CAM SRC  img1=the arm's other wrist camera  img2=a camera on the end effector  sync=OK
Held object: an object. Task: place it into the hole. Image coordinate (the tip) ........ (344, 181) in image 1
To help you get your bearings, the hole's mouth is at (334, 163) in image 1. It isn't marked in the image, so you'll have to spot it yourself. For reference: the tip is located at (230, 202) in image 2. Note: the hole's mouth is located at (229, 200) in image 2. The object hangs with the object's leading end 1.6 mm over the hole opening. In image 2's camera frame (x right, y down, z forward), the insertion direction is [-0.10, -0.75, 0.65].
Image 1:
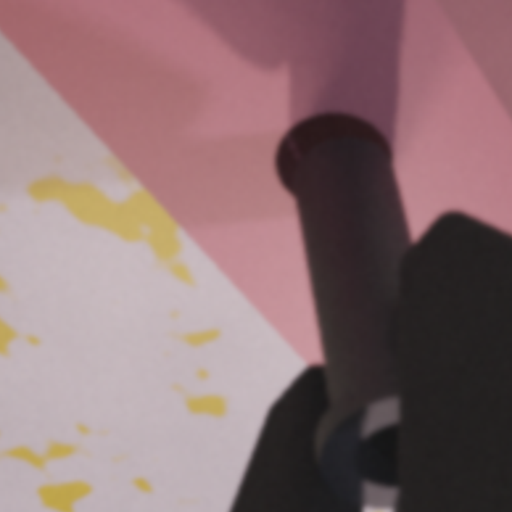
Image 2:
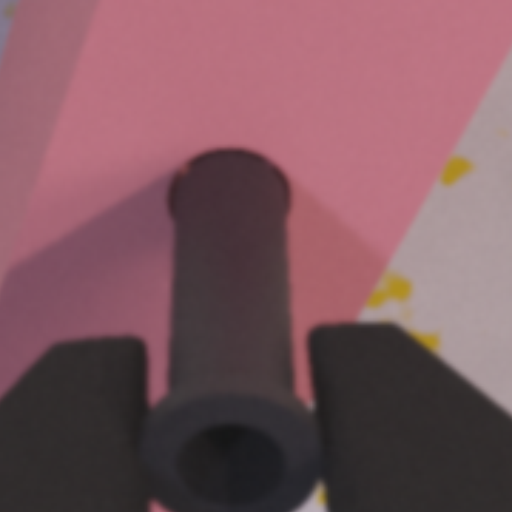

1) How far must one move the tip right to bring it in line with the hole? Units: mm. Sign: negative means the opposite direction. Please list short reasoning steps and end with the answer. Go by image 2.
Tip at (230, 202), hole at (229, 200)
Gap along the axis ≈ 1.6 mm
Pushed straight in, it lands at (229, 189)
Its miss has a component of 1.1 px right
Scale that way ≈ 12.55 px/mm
Offset = 1.1 / 12.55 = 0.1 mm
Answer: -0.1

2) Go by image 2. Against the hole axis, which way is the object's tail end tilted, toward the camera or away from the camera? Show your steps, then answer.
If it were straight, the object would be seen about 37° from end-on
It's seen about 32° from end-on
Its tail end leans 37 - 32 = 5° toward the camera, so its tip points away from the camera
Answer: Toward

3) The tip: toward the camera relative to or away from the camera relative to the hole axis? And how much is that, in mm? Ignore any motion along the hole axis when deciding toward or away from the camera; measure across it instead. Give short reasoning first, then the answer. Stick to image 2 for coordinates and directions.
Image 2: tip at (230, 202), hole at (229, 200)
Image 1: tip at (344, 181), hole at (334, 163)
Let g be the gap along the axis, d the offset away from image 2's camera, and s the offset to the right in image 2
s ≈ 0.1 mm
In image 2 it looks 0.2 mm out along the axis: 0.59 g + 0.8 d = 0.2
In image 1 it looks 1.5 mm out along the axis: 0.58 g - 0.47 d + 0.67 s = 1.5
Solving: g = 1.7 mm, d = -1.0 mm
Answer: 1.0 mm toward
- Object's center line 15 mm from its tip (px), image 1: (369, 299)
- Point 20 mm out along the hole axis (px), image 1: (342, 321)
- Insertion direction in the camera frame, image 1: [-0.10, -0.75, 0.65]
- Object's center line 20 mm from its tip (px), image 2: (231, 357)
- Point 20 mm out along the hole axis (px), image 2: (243, 370)
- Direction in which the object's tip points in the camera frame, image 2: [-0.05, -0.70, 0.72]
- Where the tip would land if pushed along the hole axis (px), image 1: (343, 169)
